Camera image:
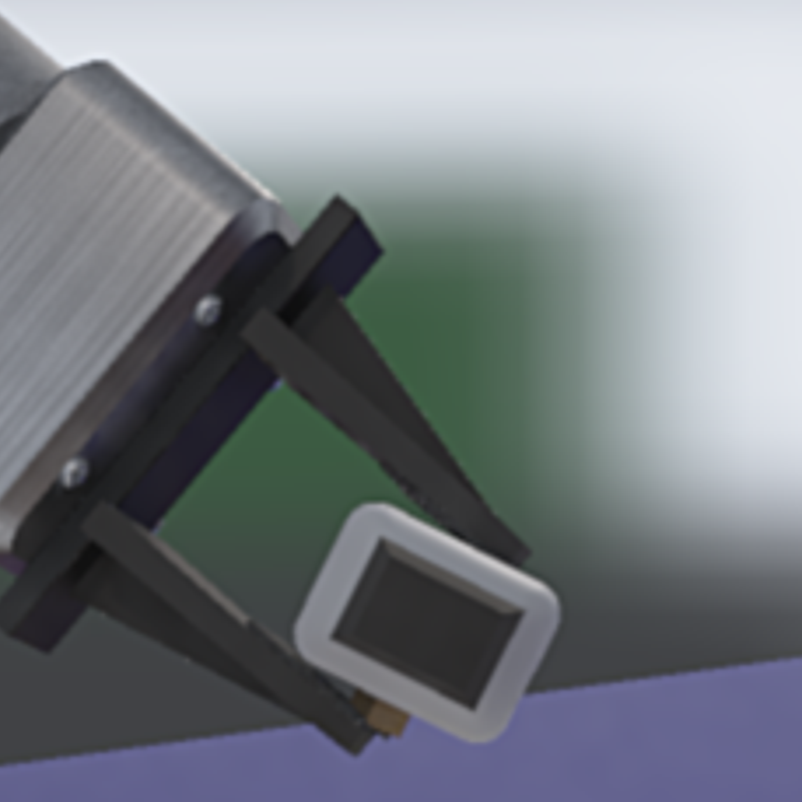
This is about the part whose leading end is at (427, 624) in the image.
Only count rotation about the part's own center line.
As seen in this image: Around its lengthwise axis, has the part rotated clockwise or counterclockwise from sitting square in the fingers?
counterclockwise
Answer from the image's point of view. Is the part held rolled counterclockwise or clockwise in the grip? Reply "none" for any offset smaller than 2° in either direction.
counterclockwise
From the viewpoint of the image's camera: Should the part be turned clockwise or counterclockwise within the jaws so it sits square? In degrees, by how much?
14° clockwise
